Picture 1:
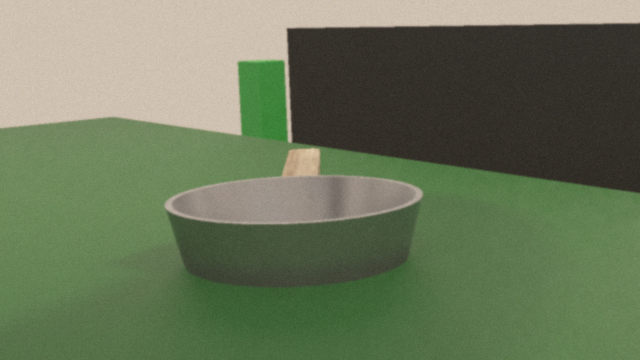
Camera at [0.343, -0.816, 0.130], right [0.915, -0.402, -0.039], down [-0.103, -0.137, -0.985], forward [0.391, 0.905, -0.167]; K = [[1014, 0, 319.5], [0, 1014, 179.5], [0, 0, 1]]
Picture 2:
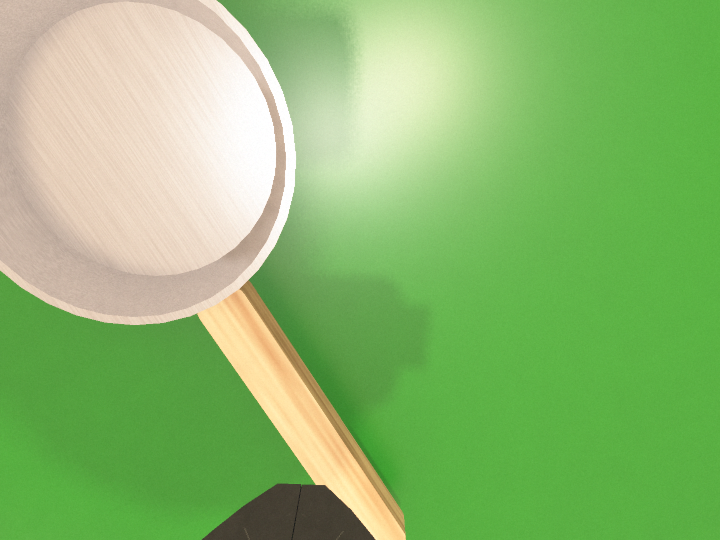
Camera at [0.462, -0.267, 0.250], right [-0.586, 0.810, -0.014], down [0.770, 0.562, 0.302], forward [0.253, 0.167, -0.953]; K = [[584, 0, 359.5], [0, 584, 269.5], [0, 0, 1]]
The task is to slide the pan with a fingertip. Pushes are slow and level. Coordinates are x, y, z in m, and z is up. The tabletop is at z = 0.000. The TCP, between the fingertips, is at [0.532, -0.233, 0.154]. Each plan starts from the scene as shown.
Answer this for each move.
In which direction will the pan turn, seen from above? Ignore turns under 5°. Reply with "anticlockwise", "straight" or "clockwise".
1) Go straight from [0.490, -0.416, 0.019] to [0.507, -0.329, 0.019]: clockwise
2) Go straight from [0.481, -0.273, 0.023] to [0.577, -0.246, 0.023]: clockwise
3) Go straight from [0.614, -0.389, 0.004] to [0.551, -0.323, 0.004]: straight
